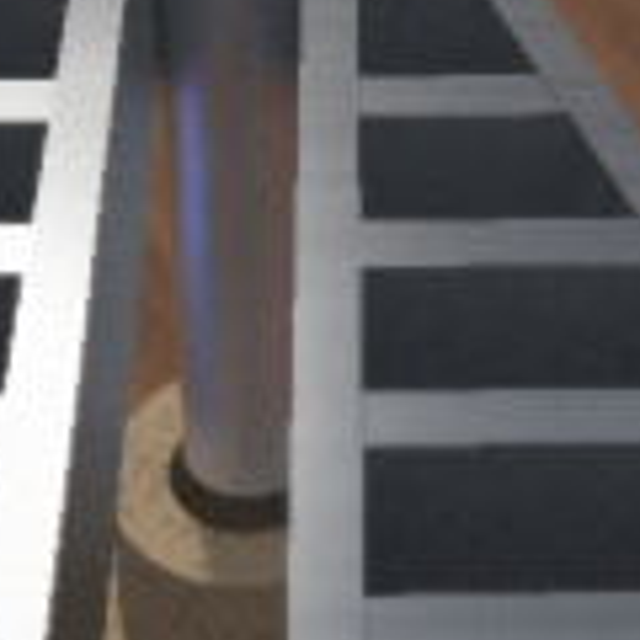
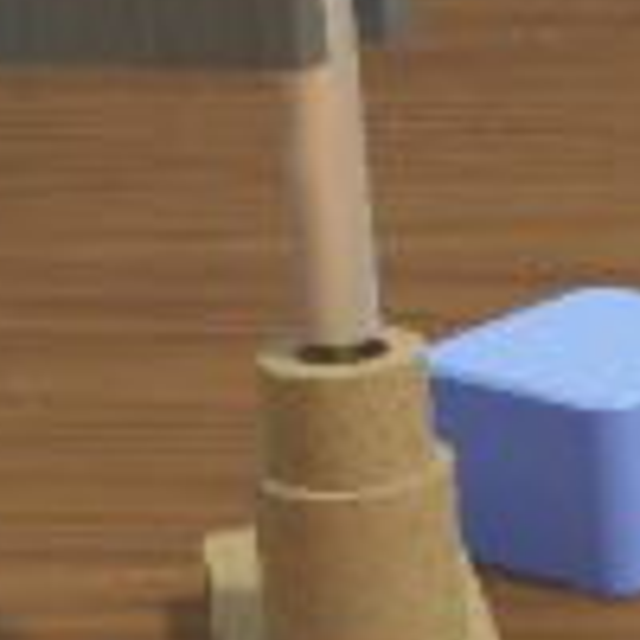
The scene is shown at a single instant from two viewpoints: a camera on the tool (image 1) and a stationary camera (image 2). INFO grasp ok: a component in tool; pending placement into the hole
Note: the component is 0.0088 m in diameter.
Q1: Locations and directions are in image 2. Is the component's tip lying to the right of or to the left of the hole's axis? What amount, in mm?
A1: right, 0.1 mm
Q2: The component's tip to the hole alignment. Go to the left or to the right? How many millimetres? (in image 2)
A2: left, 0.1 mm
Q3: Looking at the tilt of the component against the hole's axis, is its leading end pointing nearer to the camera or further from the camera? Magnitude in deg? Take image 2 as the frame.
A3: 0°
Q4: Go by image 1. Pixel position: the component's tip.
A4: (250, 443)
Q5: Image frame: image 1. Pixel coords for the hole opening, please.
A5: (250, 468)
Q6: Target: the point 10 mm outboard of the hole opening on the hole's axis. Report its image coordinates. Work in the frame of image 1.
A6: (245, 363)
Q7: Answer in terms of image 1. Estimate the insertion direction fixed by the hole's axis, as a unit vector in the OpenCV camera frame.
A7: [-0.01, 0.84, 0.55]
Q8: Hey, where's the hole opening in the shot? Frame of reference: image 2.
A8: (341, 351)
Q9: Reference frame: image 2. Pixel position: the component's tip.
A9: (340, 333)
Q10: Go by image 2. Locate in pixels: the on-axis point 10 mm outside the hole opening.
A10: (333, 264)
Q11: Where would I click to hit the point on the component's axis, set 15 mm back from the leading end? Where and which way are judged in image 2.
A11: (329, 202)
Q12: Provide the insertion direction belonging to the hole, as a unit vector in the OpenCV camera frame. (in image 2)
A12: [0.07, 0.94, 0.33]
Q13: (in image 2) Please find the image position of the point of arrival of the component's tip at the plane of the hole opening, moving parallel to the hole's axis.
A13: (342, 351)
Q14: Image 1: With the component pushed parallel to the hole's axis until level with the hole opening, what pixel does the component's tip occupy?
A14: (251, 465)
